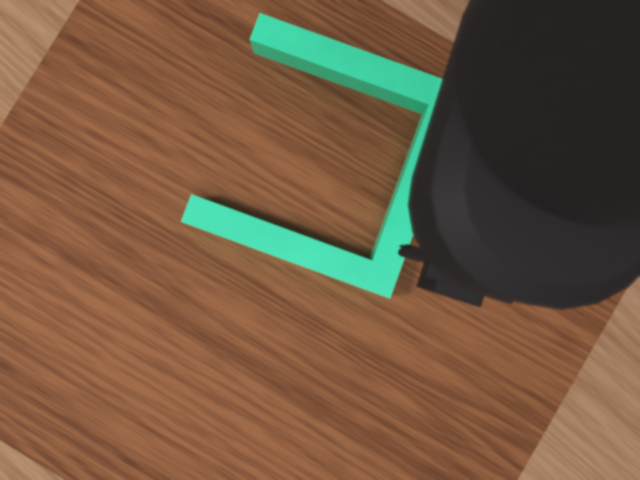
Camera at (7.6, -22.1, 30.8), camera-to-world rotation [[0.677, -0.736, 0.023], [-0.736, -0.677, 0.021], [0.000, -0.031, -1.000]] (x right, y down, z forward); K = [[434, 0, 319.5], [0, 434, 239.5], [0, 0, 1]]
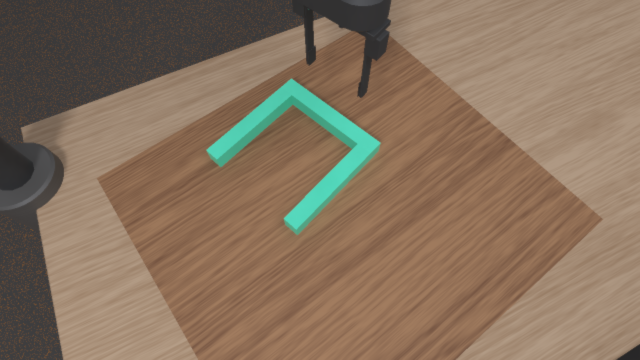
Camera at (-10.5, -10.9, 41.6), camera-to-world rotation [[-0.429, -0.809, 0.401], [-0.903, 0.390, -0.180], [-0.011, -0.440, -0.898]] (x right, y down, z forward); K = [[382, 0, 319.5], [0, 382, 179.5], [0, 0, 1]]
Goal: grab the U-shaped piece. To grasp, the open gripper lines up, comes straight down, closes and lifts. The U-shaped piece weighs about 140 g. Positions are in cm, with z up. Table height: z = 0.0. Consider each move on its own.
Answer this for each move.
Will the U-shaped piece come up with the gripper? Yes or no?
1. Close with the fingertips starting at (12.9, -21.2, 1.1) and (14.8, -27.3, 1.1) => Yes
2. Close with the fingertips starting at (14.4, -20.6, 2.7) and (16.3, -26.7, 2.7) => No
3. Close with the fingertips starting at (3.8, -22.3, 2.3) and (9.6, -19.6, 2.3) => No
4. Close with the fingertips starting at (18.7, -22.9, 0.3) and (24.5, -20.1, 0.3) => No
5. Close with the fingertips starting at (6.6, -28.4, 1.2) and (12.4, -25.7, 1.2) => No
